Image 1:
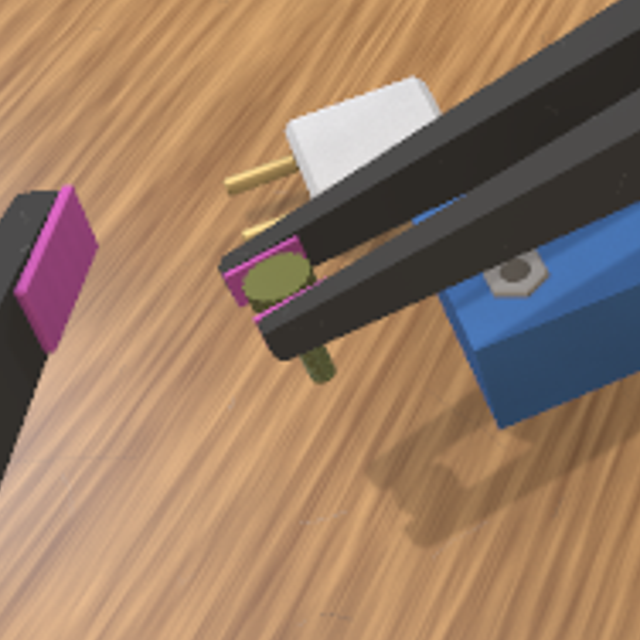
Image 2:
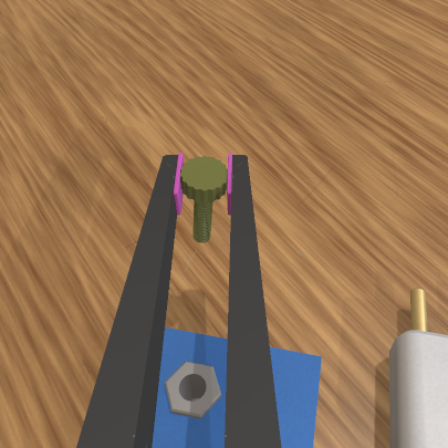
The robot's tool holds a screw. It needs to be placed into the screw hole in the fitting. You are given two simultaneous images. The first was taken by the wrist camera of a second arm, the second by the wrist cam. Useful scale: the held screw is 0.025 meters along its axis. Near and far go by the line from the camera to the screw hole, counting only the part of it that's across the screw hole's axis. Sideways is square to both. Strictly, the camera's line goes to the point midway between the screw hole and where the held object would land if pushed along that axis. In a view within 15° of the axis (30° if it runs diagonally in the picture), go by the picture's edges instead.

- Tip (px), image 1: [323, 374]
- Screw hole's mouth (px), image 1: [515, 270]
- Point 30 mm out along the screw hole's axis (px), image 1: [485, 159]
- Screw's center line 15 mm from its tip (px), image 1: [296, 318]
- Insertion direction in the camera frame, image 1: [0.09, 0.66, 0.74]
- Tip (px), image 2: [201, 236]
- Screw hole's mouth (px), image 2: [192, 387]
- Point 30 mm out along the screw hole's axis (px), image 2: [180, 321]
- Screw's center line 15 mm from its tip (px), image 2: [203, 200]
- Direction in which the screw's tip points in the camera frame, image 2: [-0.09, 0.69, 0.72]
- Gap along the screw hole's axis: 1.9 mm
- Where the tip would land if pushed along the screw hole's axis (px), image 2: [202, 240]
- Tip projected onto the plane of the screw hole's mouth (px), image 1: [326, 380]
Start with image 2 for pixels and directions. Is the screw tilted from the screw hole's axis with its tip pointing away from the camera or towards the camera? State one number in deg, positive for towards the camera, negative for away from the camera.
-1
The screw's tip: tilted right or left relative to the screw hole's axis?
Left
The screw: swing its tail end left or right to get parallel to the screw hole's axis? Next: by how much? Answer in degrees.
5° left
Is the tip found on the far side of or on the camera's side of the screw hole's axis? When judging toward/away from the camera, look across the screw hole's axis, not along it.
Far side
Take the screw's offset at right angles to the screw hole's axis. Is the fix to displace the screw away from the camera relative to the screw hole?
No
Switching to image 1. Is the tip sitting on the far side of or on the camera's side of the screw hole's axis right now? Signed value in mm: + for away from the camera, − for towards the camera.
-10.6
